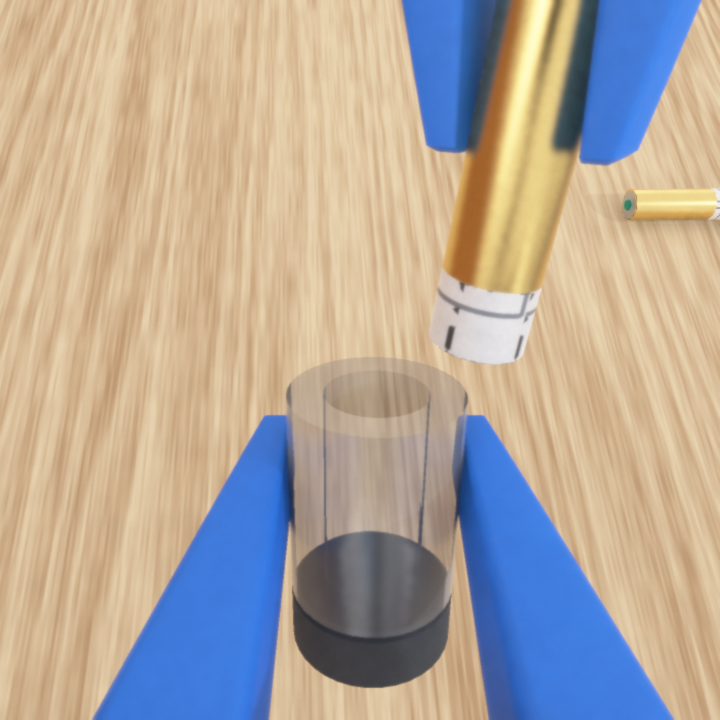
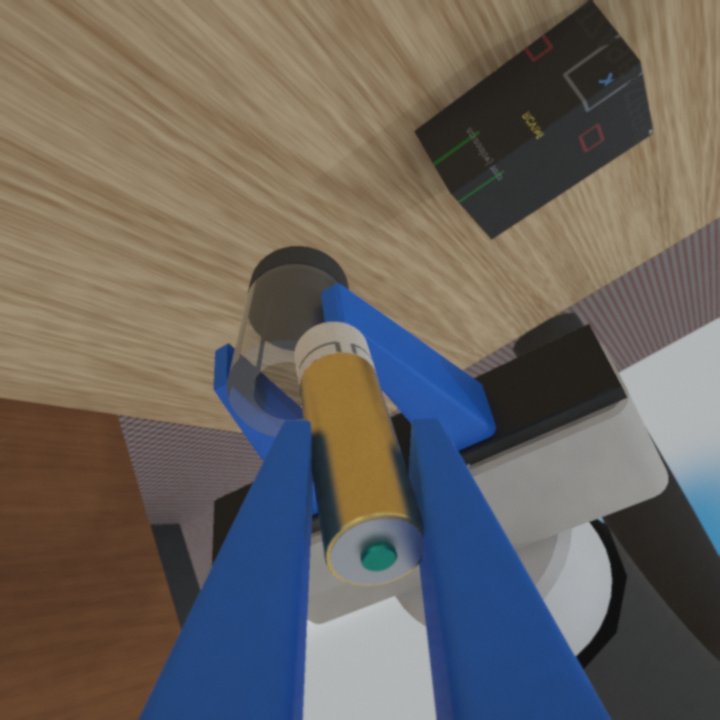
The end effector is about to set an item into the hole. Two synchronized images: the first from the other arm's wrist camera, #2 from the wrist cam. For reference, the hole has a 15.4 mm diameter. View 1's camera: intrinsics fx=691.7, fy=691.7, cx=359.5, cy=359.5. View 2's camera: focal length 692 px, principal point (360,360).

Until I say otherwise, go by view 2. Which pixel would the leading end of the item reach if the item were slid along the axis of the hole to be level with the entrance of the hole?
(331,338)
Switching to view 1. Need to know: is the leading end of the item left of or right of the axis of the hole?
Right
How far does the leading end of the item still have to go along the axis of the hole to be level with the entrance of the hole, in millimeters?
5.1 mm
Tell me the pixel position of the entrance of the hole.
(376,392)
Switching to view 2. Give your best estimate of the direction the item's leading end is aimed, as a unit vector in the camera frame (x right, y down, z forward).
[-0.16, -0.55, 0.82]
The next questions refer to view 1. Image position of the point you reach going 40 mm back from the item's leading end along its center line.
(544,55)
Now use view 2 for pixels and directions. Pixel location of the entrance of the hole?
(289,391)
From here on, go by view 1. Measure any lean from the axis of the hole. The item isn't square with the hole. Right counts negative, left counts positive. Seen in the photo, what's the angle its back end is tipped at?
-8°
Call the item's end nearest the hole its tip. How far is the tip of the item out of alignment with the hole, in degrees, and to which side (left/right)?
8 degrees, left
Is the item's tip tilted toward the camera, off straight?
No.
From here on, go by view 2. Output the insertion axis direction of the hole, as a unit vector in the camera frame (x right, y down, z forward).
[-0.02, -0.57, 0.82]
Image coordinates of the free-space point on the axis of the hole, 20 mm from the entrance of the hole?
(282,456)
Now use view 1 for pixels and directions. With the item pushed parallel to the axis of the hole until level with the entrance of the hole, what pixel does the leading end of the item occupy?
(472,374)
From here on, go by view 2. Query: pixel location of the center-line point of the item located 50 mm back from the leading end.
(377,552)
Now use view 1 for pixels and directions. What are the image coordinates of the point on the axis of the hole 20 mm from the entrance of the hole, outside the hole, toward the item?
(380,256)
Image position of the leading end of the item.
(475,343)
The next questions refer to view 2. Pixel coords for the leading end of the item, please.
(331,352)
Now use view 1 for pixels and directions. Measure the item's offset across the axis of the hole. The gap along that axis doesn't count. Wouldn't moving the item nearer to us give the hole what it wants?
Yes
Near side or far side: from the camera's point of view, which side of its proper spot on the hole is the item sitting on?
Far side
